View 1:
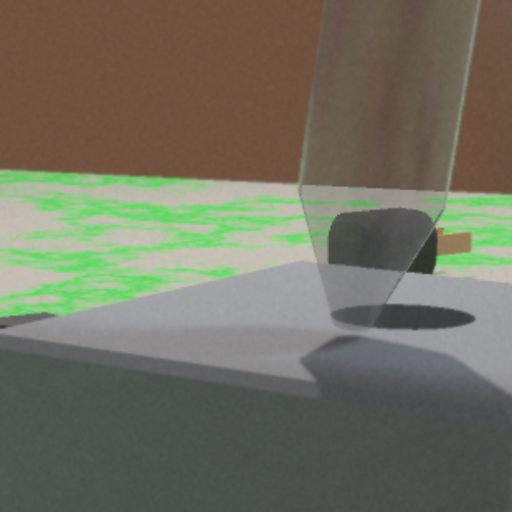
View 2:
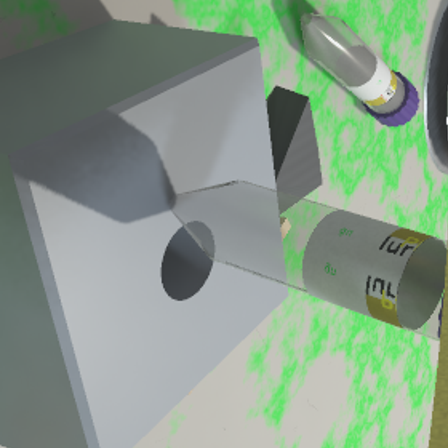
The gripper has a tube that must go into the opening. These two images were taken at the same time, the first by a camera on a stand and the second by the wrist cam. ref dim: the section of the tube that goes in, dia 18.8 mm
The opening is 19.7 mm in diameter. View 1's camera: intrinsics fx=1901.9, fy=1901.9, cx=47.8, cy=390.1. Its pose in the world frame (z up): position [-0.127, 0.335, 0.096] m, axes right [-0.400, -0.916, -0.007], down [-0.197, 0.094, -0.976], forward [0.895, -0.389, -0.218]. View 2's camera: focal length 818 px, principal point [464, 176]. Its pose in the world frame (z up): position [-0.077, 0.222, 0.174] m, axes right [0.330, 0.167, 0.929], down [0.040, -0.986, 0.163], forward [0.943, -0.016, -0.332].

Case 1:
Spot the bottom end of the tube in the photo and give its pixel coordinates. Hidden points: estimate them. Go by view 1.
[351, 326]
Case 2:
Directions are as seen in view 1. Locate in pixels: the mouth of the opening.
[402, 316]
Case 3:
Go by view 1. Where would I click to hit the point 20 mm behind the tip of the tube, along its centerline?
[374, 174]
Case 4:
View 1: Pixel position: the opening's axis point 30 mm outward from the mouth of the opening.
[409, 96]
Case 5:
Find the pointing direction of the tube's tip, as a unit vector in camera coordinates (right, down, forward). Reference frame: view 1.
[-0.10, 0.95, 0.30]
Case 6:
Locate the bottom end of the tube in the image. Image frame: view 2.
[177, 203]
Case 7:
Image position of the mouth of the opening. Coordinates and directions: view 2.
[189, 260]
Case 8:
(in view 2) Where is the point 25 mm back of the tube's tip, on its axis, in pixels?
[259, 230]
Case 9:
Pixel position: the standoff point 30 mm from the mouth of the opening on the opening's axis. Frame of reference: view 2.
[295, 286]
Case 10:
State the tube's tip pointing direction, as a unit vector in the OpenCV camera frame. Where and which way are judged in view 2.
[-0.87, -0.22, 0.45]
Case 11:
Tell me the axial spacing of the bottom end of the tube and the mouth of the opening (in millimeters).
1.4
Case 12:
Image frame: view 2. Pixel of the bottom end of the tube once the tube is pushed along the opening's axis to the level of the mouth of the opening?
[172, 202]
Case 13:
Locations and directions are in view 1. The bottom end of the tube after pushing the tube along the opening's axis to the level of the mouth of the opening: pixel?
[351, 336]
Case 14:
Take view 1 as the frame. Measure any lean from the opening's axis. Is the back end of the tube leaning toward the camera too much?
Yes
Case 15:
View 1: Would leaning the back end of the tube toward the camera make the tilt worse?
Yes
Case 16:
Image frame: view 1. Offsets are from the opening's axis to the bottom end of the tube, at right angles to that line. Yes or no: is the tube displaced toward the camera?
Yes
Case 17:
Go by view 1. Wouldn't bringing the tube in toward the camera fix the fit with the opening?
No
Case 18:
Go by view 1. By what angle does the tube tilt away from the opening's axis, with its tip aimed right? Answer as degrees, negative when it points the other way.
-7
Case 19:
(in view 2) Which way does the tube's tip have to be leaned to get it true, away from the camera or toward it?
Toward
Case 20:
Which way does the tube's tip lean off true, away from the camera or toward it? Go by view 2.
Away
